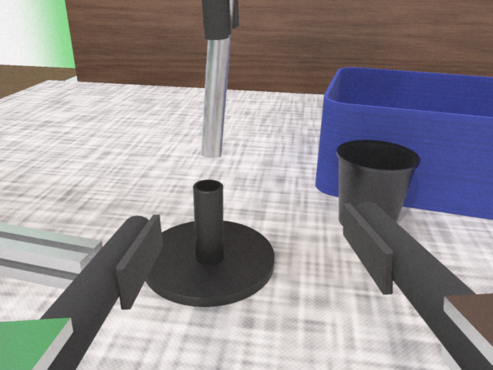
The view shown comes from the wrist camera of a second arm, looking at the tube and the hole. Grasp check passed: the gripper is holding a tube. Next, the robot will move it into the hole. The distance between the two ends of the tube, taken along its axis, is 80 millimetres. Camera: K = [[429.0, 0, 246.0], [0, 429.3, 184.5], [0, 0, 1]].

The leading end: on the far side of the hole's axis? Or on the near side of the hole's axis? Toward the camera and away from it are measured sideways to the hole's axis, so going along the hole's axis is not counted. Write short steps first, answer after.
Leading end at [211, 154], hole at [208, 185]
Gap along the axis ≈ 14.2 mm
Pushed straight in, it lands at [211, 179]
Its miss has a component of 5.8 px to the far side
Scale that way ≈ 0.83 px/mm
Offset = 5.8 / 0.83 = 7.0 mm
Answer: Far side
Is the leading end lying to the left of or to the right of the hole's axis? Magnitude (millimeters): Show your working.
Leading end at [211, 154], hole at [208, 185]
Gap along the axis ≈ 14.2 mm
Pushed straight in, it lands at [211, 179]
Its miss has a component of 3.7 px right
Scale that way ≈ 1.91 px/mm
Offset = 3.7 / 1.91 = 1.9 mm
Answer: Right, 1.9 mm
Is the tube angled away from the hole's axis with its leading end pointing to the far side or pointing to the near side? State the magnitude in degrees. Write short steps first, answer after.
If it were straight, the tube would be seen about 68° from end-on
It's seen about 73° from end-on
Its upper end leans 73 - 68 = 5° to the far side, so its leading end points to the near side
Answer: Near side, 5 deg
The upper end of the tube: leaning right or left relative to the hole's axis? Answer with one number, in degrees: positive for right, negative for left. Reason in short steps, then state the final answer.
Leading end at [211, 154]
50 mm back along its center line: [218, 54]
If it were straight, that would be at [209, 55]
The difference has a component of 9.3 px right
At about 2.12 px/mm, that's 9.3 / 2.12 = 4.4 mm
Its upper end leans asin(4.4 / 50) = 5° that way, so its leading end points left
Answer: +5
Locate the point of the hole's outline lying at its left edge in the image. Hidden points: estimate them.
[196, 185]
